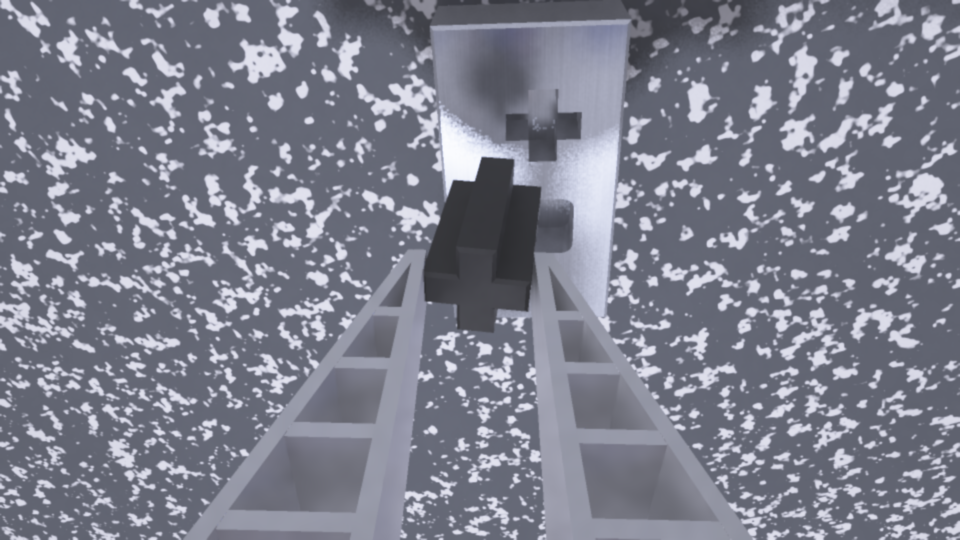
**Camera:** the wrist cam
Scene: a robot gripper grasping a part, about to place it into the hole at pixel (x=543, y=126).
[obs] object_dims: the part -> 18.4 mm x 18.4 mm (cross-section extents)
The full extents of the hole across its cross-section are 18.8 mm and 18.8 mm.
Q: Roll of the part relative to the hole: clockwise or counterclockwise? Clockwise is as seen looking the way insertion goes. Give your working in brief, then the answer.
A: Across its leading end, its midline runs from [456, 192] to [537, 198]
Matched to the hole, that would run from [456, 194] to [537, 196]
So it's rolled about 4° clockwise
Final answer: Clockwise
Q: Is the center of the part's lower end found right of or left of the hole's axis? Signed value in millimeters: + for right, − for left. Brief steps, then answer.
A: Leading end at [496, 195], hole at [543, 126]
Gap along the axis ≈ 31.5 mm
Pushed straight in, it lands at [500, 135]
Its miss has a component of 42.8 px left
Scale that way ≈ 4.03 px/mm
Offset = 42.8 / 4.03 = 10.6 mm
Final answer: -10.6
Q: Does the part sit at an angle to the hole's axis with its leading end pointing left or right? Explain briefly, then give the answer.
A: Leading end at [496, 195]
30 mm back along its center line: [477, 284]
If it were straight, that would be at [492, 277]
The difference has a component of 15.0 px left
At about 5.76 px/mm, that's 15.0 / 5.76 = 2.6 mm
Its tail end leans asin(2.6 / 30) = 5° that way, so its leading end points right
Final answer: Right
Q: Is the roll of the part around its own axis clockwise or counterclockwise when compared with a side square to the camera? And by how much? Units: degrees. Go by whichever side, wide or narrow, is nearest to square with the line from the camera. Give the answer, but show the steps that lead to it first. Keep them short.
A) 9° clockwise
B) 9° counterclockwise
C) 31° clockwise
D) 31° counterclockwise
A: Across its leading end, its midline runs from [456, 192] to [537, 198]
Square to the camera, that would run from [457, 186] to [536, 204]
So it's rolled about 9° counterclockwise
Final answer: B
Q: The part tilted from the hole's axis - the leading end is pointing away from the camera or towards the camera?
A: Towards
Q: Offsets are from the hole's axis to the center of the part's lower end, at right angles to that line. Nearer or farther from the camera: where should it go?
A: nearer
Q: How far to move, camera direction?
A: 2.1 mm toward the camera.
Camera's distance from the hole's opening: 16.5 cm
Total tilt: 6°
